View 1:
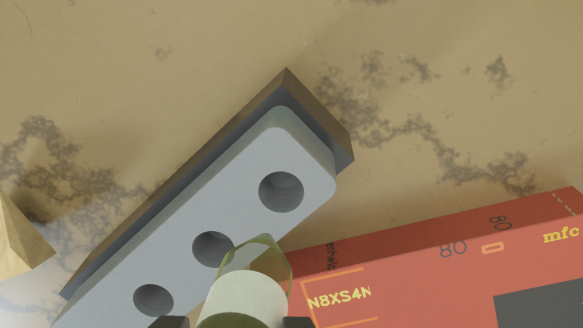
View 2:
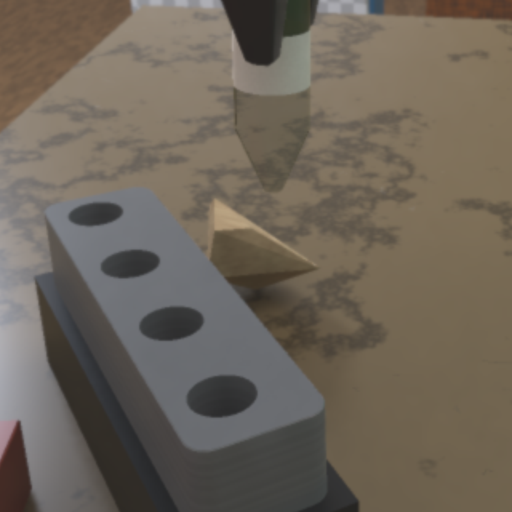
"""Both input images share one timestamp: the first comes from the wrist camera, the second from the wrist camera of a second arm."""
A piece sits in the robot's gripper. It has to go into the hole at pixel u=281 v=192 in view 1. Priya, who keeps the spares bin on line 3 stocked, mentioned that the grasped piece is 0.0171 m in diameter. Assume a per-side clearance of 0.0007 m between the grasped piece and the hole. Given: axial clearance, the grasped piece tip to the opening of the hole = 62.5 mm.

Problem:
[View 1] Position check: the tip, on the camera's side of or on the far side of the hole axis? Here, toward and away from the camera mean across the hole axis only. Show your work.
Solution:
View 1: tip at x=265, y=239, hole at x=281, y=192
View 2: tip at x=273, y=189, hole at x=222, y=395
Let g be the gap along the axis, d the offset away from view 1's camera, and s the offset to the right in view 1
s ≈ -2.5 mm
In view 1 it looks 12.9 mm out along the axis: 0.45 g + 0.89 d + 0.01 s = 12.9
In view 2 it looks 46.1 mm out along the axis: 0.81 g + 0.33 d - 0.49 s = 46.1
Solving: g = 62.3 mm, d = -17.0 mm
Answer: Camera's side
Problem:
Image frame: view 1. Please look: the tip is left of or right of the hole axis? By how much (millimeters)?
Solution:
Left, 2.5 mm
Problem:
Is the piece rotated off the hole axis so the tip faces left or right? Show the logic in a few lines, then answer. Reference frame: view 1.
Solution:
Tip at x=265, y=239
30 mm back along its center line: x=244, y=316
If it were straight, that would be at x=251, y=318
The difference has a component of 7.7 px left
At about 4.88 px/mm, that's 7.7 / 4.88 = 1.6 mm
Its tail end leans asin(1.6 / 30) = 3° that way, so its tip points right
Answer: Right
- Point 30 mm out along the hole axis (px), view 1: x=275, y=231
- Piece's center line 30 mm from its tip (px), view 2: x=271, y=66
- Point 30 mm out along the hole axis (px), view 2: x=214, y=297
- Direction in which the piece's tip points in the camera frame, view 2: [-0.05, 0.92, 0.38]
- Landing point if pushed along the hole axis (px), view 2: x=283, y=405
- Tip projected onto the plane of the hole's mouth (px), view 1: x=280, y=153
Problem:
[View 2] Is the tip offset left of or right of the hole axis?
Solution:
Right
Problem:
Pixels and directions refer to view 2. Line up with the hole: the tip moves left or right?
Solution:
Left
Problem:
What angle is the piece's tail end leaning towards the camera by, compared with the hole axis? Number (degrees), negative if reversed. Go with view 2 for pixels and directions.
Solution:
-2
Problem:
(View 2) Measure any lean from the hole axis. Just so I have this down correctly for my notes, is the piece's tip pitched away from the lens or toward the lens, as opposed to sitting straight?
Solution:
Toward
